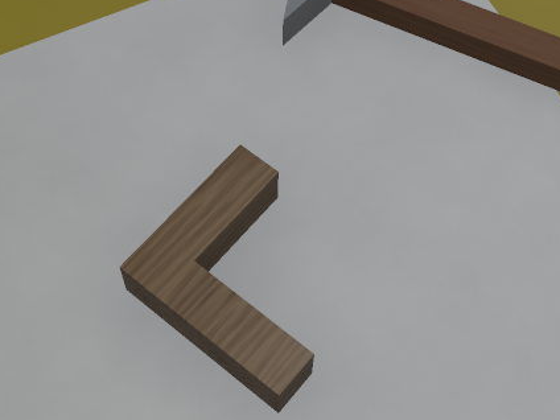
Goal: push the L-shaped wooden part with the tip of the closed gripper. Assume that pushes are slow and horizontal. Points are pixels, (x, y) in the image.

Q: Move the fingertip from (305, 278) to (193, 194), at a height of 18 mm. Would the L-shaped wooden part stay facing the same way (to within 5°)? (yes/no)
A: no

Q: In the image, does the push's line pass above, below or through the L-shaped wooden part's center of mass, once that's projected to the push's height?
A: Above it

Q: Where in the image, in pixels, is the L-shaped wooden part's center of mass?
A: (217, 276)

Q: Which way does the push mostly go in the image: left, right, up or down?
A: left
